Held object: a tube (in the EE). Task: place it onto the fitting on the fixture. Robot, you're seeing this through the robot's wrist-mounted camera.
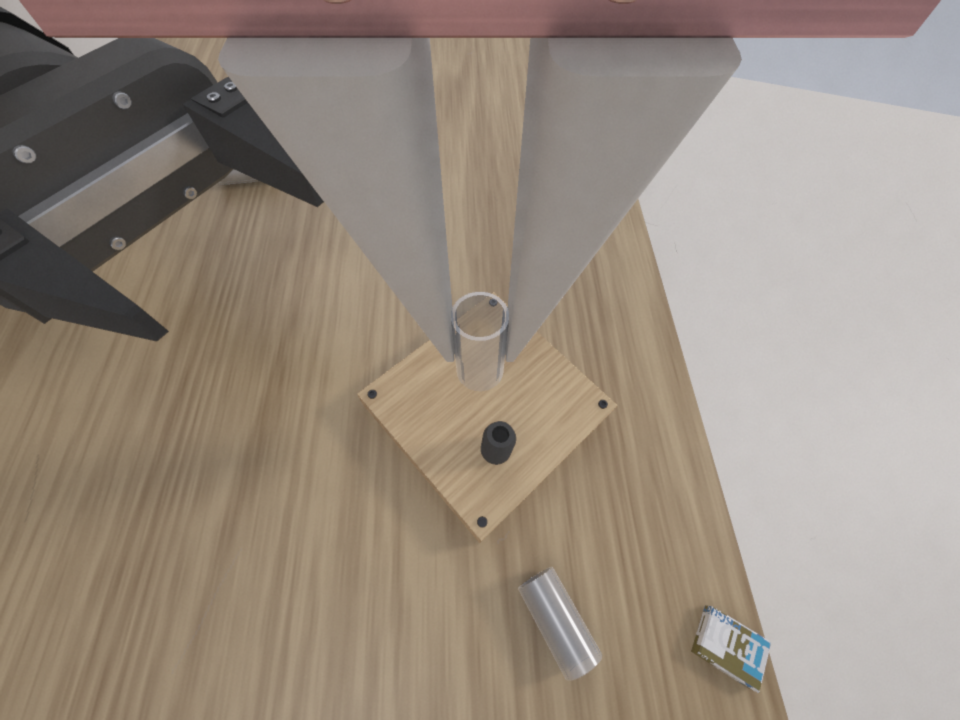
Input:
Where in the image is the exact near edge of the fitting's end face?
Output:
(498, 447)

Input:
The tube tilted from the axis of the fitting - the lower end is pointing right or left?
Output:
right

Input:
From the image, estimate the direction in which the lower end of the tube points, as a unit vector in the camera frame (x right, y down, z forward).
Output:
[0.00, 0.47, 0.88]

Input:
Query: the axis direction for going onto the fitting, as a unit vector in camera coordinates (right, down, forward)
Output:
[-0.04, 0.44, 0.90]

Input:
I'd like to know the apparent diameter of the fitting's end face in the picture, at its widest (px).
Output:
28

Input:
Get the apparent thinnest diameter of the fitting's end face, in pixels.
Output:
26

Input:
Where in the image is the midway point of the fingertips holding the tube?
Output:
(480, 350)

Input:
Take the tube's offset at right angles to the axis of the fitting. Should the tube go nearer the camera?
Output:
Yes

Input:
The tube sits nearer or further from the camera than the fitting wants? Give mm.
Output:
Further, 14 mm.

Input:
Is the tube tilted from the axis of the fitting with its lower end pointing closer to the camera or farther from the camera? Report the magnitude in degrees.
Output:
1° closer

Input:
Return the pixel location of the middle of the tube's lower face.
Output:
(479, 370)

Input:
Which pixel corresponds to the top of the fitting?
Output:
(500, 434)

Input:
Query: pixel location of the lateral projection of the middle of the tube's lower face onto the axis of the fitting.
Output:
(507, 412)

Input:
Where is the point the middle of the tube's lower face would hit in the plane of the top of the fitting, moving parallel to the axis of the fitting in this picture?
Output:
(477, 397)

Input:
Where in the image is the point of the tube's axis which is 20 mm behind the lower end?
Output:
(479, 343)
